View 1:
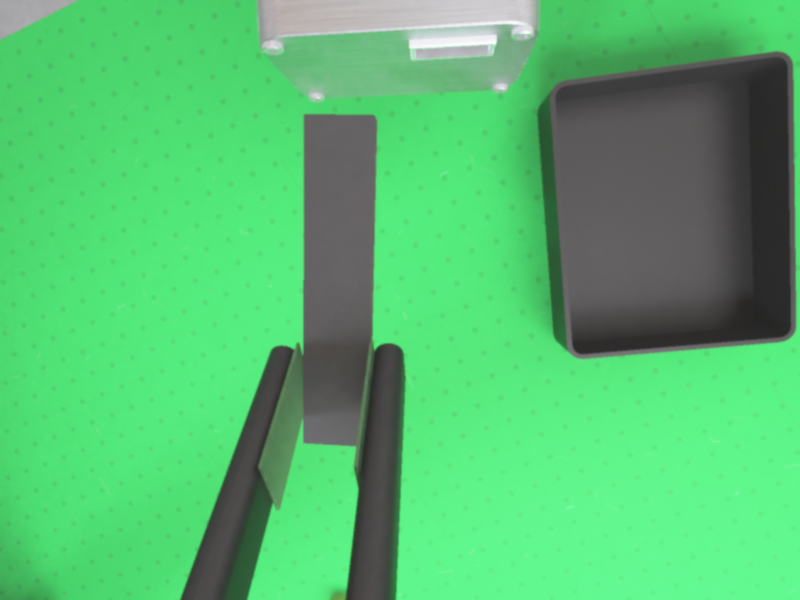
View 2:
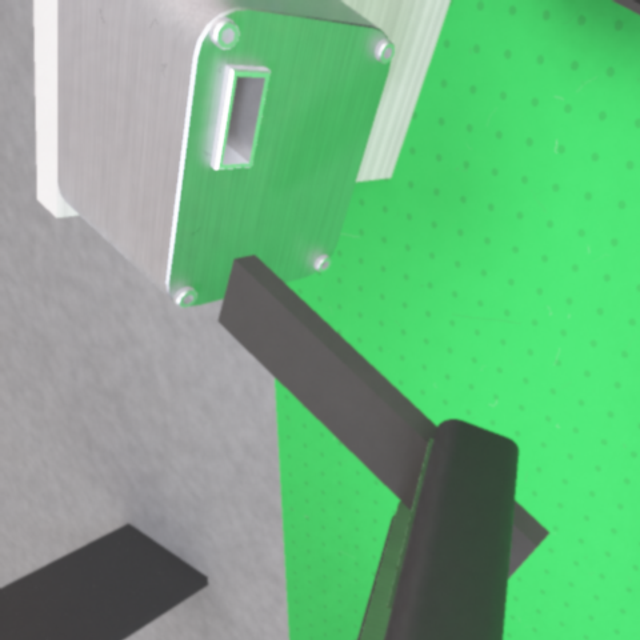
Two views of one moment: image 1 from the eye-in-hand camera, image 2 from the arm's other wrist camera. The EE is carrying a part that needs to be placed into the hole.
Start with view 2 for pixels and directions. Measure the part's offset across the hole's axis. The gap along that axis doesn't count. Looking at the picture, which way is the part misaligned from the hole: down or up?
Down

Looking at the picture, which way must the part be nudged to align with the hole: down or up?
Up

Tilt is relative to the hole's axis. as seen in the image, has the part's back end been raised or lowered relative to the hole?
it's been lowered.

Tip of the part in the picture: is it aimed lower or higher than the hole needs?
higher

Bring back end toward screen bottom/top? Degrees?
Toward screen top, 2°

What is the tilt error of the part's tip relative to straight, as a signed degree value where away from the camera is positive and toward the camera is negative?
-2°

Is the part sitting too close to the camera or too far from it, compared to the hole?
Too far
